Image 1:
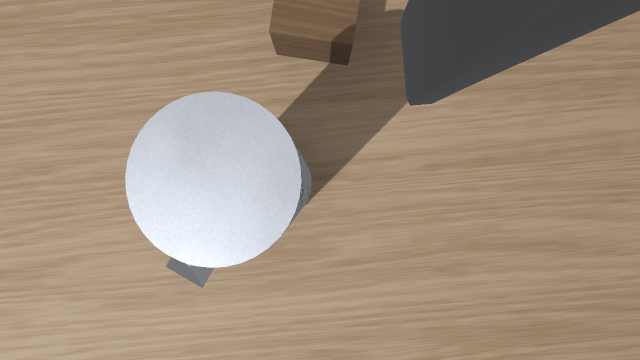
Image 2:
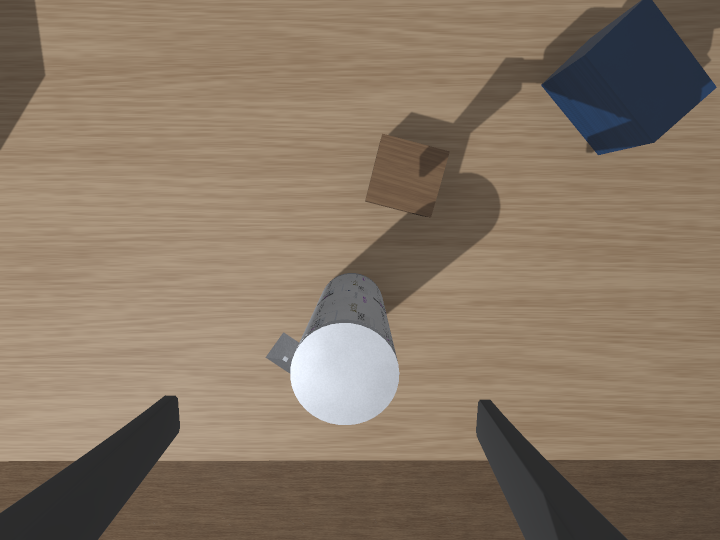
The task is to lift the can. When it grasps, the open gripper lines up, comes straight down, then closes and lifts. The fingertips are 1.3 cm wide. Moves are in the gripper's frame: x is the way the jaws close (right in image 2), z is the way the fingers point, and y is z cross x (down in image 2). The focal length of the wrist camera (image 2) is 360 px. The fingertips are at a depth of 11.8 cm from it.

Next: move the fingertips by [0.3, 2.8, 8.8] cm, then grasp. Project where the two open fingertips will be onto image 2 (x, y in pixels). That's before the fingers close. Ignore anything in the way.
[262, 372] and [431, 374]

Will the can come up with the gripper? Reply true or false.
true
